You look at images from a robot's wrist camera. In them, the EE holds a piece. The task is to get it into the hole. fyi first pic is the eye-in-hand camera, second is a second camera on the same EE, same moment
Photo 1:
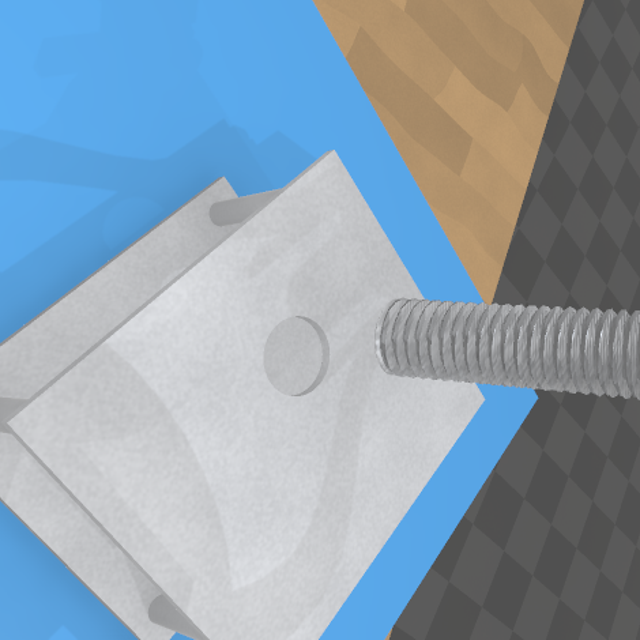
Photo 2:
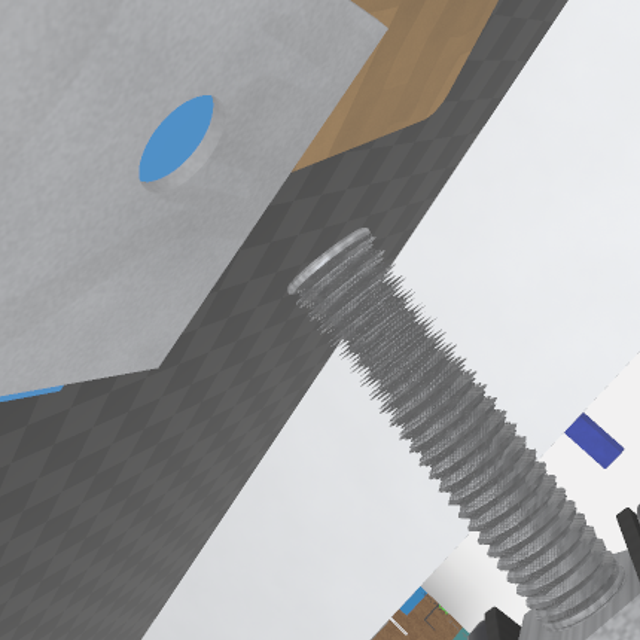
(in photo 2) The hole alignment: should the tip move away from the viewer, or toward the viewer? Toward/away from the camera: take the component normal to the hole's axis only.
toward
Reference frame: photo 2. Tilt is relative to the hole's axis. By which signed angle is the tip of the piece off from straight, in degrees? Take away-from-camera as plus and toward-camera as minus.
-12.2°
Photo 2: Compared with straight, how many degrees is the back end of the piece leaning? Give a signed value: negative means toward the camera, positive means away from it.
+12.2°
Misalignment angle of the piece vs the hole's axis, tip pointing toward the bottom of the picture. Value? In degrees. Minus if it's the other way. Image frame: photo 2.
-10.7
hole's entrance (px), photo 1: (297, 356)
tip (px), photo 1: (394, 336)
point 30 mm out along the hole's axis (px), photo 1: (427, 356)
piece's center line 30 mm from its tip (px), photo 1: (581, 350)
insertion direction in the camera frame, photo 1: [-0.77, 0.09, 0.63]
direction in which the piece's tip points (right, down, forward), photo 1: [-0.91, -0.01, 0.41]
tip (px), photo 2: (326, 258)
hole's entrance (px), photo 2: (183, 145)
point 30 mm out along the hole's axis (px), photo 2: (374, 319)
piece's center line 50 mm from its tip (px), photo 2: (585, 600)
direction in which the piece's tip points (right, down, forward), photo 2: [-0.61, -0.79, -0.08]
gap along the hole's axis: 20.2 mm
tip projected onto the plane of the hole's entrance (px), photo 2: (203, 147)
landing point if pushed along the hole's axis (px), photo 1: (312, 338)
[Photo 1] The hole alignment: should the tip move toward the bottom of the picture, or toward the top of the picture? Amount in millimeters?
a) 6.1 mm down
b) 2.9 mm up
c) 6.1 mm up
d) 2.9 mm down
d
